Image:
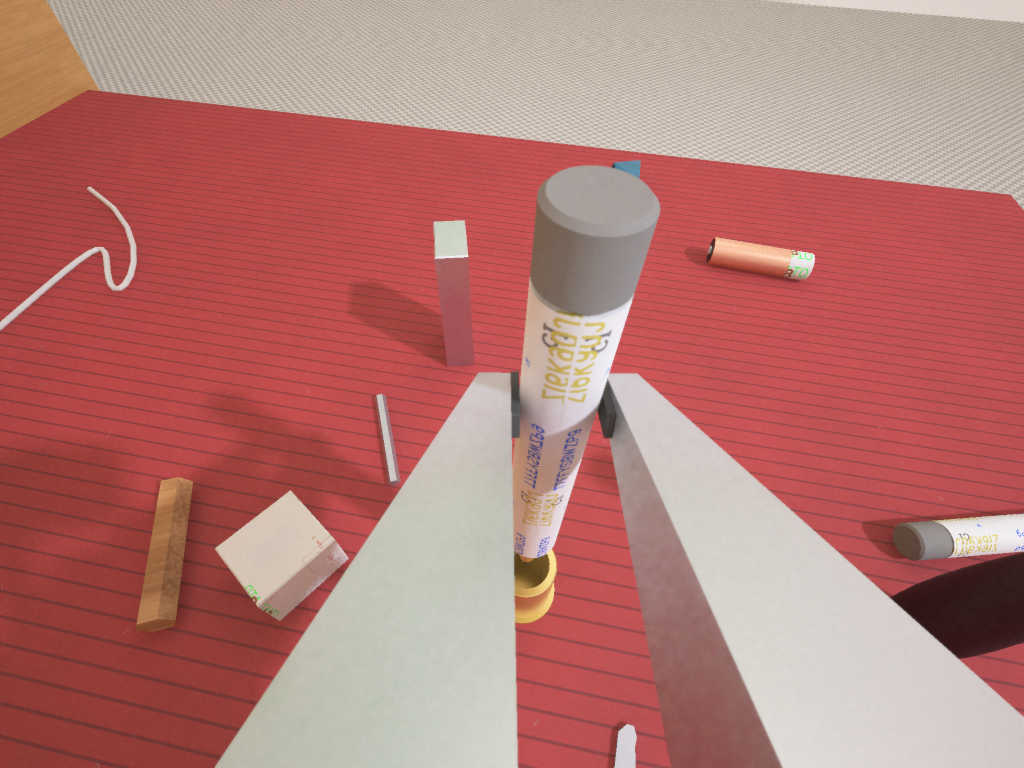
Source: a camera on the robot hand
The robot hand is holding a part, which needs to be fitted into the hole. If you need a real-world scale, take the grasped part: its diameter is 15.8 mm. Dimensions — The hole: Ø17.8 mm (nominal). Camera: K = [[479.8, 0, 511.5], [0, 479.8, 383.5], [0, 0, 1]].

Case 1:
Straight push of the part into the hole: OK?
Yes. It's lined up and straight, so slide it straight in.
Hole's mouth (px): (525, 563)
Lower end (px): (525, 561)
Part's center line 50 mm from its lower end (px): (537, 504)
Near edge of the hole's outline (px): (521, 588)
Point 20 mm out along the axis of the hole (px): (528, 544)
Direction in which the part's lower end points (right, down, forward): [-0.04, 0.62, 0.79]
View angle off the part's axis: 18°
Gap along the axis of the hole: 1.8 mm
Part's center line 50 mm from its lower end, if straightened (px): (534, 504)
